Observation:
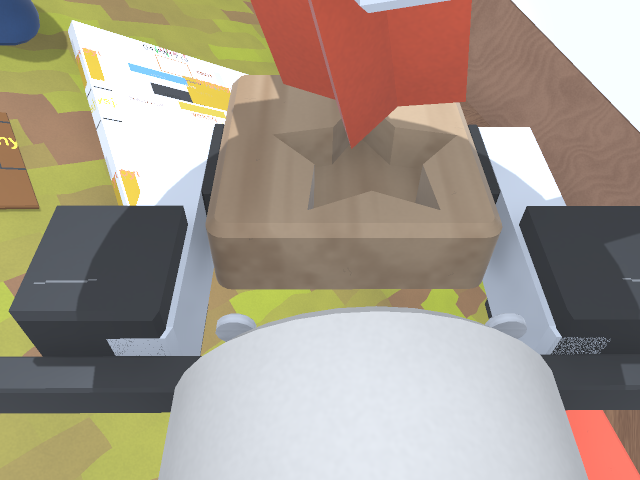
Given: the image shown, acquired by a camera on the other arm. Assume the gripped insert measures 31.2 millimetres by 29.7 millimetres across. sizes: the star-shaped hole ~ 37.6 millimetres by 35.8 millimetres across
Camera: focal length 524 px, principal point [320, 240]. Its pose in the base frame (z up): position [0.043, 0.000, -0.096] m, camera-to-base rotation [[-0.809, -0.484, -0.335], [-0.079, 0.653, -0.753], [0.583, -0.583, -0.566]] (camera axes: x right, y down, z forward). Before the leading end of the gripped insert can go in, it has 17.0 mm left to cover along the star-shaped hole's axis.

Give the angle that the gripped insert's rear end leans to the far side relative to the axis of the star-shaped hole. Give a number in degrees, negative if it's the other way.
-19
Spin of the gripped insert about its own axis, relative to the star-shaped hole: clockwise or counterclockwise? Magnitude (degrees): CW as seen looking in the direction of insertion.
17° counterclockwise
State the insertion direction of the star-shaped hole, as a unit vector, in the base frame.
[-0.56, -0.10, -0.82]
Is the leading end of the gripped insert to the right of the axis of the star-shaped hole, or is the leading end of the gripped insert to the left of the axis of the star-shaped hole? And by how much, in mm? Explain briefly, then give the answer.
Leading end at [377, 73], star-shaped hole at [367, 153]
Gap along the axis ≈ 17.0 mm
Pushed straight in, it lands at [369, 153]
Its miss has a component of 2.3 px right
Scale that way ≈ 5.15 px/mm
Offset = 2.3 / 5.15 = 0.4 mm
Answer: 0.4 mm right
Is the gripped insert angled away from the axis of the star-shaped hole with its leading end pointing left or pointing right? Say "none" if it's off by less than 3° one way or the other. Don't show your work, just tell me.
Right
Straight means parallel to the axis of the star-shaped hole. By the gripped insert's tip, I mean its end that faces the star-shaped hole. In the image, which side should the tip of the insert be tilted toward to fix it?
Left
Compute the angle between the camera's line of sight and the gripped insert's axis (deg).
43
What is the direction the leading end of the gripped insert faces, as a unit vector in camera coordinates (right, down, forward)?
[0.21, 0.42, 0.89]
